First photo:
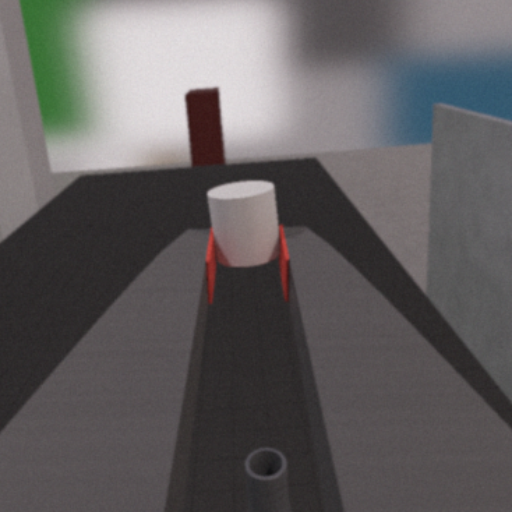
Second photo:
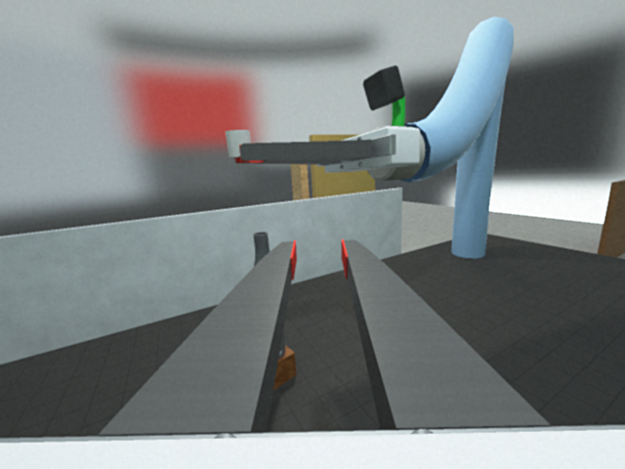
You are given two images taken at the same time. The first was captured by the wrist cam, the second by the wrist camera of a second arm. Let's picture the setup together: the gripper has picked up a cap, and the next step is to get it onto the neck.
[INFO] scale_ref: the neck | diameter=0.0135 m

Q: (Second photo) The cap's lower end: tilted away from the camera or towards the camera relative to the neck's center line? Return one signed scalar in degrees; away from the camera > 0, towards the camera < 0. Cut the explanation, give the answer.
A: 3

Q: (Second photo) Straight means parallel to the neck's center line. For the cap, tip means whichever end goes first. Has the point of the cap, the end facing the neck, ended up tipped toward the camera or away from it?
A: Away from it

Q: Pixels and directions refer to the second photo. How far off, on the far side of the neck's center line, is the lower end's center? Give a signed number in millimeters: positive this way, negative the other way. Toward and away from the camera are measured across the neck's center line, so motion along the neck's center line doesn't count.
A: -3

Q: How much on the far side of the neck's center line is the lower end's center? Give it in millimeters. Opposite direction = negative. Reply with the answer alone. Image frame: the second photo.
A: -3
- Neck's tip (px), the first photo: [265, 462]
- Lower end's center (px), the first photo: [248, 255]
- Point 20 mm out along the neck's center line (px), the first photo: [261, 411]
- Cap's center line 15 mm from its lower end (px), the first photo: [242, 207]
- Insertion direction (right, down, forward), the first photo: [0.07, 0.95, 0.30]
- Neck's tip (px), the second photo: [260, 233]
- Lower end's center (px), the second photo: [241, 156]
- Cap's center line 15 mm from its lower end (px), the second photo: [238, 138]
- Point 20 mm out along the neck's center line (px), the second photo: [258, 212]
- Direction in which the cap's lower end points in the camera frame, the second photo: [0.06, 0.95, 0.29]
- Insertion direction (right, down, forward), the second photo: [0.06, 0.97, 0.24]
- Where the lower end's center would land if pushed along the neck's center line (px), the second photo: [250, 235]
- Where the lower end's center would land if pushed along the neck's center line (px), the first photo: [262, 442]
